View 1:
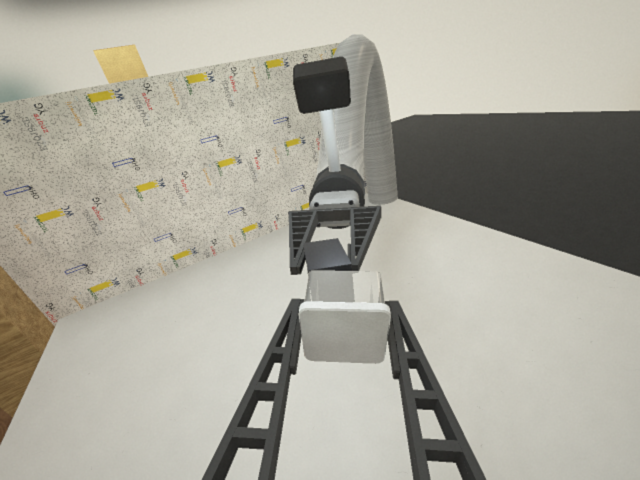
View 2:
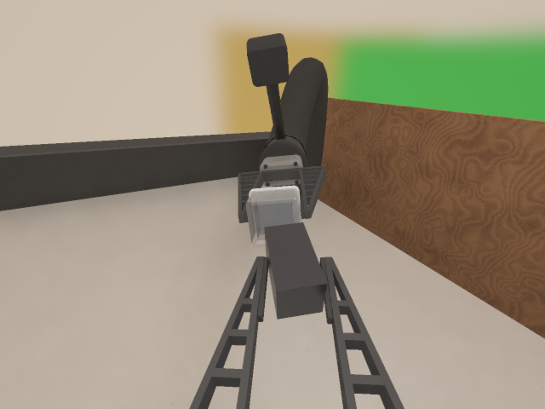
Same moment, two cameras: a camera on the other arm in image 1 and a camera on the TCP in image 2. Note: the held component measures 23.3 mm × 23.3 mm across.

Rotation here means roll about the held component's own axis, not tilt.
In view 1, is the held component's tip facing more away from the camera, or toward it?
Toward
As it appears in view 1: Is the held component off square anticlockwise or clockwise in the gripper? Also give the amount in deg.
Anticlockwise, 2°
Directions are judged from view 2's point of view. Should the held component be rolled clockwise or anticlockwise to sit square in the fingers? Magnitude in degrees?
Anticlockwise, 2°
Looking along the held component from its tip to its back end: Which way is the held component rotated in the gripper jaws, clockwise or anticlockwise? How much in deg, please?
Anticlockwise, 2°
